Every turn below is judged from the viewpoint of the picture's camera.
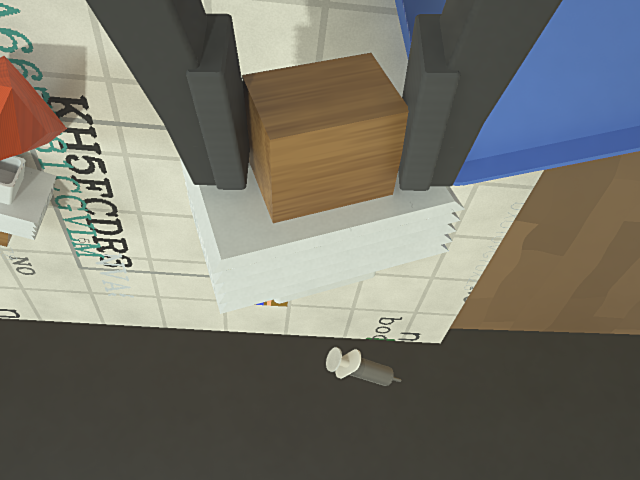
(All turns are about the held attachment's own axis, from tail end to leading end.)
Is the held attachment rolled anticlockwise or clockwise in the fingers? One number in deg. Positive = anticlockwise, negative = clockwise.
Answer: 20
